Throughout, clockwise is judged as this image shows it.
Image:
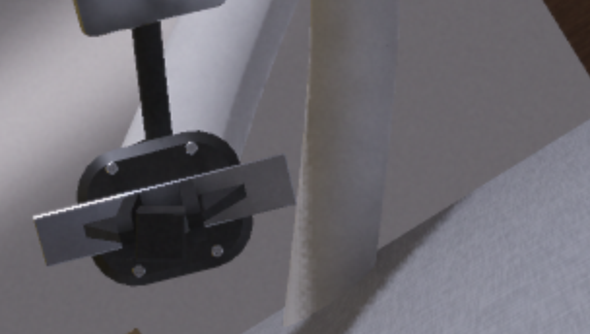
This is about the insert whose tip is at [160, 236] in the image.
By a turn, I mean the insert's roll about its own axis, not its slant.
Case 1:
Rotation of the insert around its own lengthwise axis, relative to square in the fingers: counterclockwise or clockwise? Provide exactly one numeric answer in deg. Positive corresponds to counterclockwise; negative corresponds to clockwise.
-15
